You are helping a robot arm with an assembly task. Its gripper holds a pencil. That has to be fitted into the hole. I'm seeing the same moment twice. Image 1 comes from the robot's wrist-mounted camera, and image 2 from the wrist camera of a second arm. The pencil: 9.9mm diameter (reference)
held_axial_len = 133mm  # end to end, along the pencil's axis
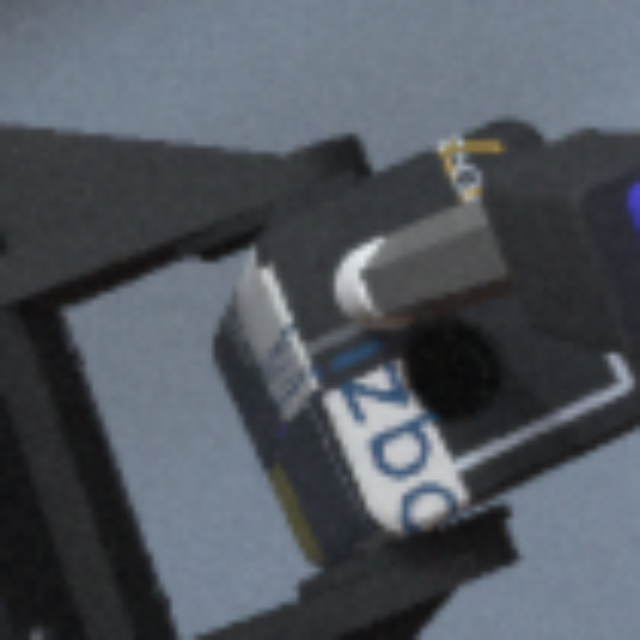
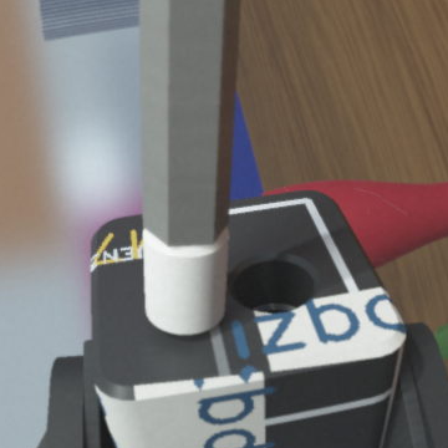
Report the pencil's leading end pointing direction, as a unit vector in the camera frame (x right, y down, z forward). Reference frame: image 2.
[-0.04, 0.83, 0.56]
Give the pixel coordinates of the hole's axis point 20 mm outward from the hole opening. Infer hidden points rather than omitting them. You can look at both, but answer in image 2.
(270, 149)
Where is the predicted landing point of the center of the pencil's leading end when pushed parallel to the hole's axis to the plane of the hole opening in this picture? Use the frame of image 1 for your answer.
(375, 288)
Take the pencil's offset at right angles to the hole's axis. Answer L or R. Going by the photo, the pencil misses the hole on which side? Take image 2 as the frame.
L
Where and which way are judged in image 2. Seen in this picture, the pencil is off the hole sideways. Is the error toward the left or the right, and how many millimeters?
Toward the left, 11.9 mm
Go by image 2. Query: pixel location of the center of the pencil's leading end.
(185, 314)
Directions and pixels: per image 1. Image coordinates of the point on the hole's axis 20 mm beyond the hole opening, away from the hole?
(484, 346)
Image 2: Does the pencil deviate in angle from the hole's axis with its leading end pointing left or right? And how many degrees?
Left, 6°
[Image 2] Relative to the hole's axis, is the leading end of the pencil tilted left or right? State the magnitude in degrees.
Left, 6°
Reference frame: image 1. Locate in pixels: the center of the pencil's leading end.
(376, 287)
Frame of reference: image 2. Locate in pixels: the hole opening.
(273, 281)
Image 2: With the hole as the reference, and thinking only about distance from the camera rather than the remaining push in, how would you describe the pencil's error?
Closer to the camera than the target
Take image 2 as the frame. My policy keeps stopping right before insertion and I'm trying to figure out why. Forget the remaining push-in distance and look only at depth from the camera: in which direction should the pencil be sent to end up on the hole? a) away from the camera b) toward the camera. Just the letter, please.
a
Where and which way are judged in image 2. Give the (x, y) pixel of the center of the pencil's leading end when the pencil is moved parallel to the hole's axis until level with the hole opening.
(185, 317)
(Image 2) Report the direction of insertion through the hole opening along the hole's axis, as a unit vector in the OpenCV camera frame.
[0.07, 0.79, 0.60]
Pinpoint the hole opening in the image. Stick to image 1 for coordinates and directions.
(454, 371)
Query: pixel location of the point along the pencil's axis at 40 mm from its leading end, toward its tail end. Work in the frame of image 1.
(460, 257)
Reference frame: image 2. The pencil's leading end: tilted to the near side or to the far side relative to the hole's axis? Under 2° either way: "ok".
Near side
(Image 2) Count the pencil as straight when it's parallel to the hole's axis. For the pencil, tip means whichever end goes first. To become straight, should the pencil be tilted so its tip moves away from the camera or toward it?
It should be tilted so its tip moves away from the camera.
